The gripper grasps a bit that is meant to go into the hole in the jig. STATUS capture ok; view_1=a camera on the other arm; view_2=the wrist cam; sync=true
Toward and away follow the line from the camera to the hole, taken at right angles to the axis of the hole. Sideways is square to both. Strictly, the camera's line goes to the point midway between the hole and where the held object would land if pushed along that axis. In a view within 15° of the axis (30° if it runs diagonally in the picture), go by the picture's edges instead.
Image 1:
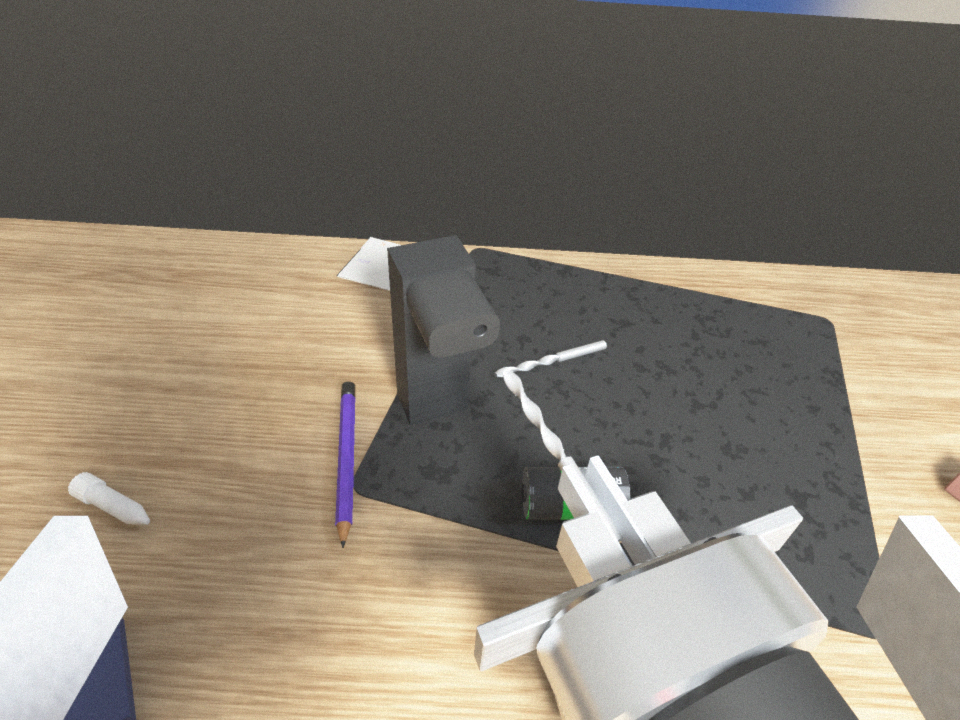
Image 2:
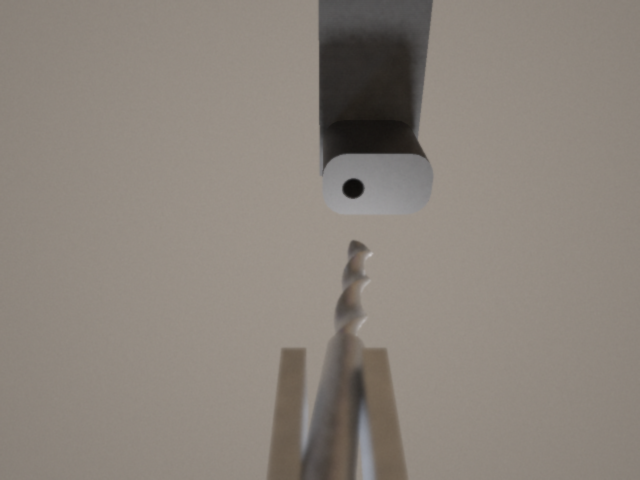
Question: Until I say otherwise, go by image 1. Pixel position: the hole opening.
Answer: [480, 330]

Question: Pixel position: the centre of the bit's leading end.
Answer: [507, 372]

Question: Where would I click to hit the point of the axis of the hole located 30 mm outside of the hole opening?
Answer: [507, 376]

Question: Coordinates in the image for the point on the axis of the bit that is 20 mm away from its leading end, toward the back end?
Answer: [532, 411]

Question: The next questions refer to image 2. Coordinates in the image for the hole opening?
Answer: [353, 188]

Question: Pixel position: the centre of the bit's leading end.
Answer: [360, 248]

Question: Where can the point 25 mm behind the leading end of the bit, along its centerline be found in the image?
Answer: [353, 294]

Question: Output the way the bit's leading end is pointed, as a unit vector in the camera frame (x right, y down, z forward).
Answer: [0.13, -0.34, 0.93]

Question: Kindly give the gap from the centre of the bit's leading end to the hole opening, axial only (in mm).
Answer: 30

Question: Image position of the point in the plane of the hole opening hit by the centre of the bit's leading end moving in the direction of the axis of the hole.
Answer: [353, 195]

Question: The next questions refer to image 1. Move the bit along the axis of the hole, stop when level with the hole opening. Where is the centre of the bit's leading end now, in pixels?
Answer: [480, 326]

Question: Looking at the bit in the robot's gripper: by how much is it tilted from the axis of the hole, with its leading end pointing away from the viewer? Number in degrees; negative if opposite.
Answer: -13

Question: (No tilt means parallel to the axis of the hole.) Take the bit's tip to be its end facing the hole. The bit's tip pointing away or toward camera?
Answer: toward

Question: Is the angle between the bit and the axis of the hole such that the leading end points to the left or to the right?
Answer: left

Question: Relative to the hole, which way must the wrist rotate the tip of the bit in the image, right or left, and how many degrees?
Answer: Right, 2 degrees

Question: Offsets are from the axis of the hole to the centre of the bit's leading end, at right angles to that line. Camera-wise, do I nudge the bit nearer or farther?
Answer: farther

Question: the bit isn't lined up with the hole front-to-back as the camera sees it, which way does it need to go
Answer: back, away from the camera
